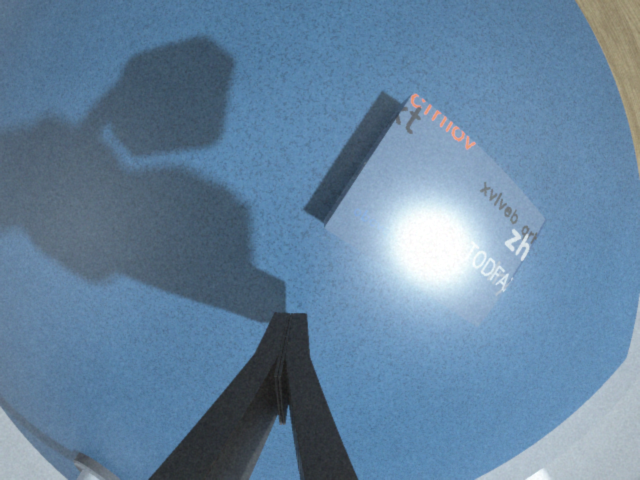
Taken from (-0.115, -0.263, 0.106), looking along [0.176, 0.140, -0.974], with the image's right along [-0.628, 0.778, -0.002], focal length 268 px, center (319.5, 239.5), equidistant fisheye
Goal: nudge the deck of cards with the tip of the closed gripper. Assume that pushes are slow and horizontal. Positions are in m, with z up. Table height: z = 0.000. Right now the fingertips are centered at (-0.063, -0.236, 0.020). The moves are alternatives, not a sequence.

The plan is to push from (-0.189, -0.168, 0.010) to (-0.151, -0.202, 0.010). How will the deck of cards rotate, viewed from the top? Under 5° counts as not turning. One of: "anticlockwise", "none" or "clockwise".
clockwise

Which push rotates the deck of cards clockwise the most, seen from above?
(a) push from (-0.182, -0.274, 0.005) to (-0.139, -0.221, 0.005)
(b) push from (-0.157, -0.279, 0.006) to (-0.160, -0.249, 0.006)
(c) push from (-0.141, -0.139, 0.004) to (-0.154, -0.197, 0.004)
(b)

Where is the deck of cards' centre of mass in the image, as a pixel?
(448, 219)

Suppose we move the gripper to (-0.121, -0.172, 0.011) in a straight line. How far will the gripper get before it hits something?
About 0.050 m

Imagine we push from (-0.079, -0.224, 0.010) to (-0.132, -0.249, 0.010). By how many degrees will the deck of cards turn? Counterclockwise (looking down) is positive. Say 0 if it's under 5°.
-39

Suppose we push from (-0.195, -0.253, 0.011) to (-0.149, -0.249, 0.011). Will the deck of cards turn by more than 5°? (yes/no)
yes

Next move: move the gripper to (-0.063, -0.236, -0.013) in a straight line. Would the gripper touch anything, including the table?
Yes.

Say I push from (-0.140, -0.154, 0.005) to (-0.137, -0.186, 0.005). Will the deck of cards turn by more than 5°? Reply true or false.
false

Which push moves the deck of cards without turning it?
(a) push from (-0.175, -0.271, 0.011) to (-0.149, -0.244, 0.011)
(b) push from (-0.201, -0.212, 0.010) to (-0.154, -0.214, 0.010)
(b)

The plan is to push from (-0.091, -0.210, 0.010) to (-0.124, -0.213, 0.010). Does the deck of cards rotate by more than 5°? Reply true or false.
false
